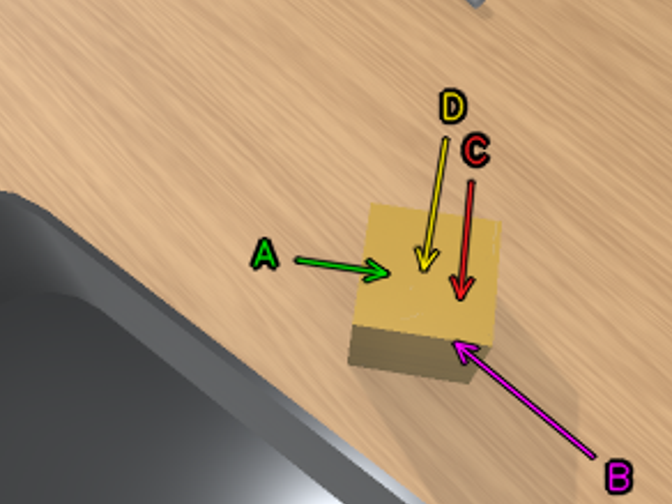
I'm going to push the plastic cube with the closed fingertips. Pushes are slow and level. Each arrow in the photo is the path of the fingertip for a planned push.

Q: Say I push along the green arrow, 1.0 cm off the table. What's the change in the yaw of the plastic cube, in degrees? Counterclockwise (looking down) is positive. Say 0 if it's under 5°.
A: -28
